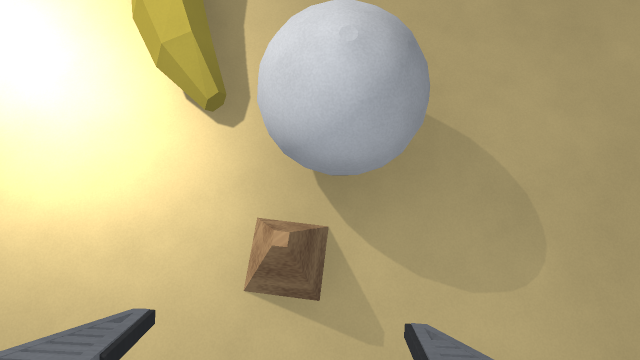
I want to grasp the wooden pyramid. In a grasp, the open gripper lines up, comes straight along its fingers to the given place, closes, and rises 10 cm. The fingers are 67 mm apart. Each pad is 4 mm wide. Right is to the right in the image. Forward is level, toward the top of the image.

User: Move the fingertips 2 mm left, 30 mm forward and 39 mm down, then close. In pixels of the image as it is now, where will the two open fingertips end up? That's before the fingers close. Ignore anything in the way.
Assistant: (197, 239) and (372, 248)

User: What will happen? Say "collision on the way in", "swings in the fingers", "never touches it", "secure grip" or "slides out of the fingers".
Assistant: secure grip
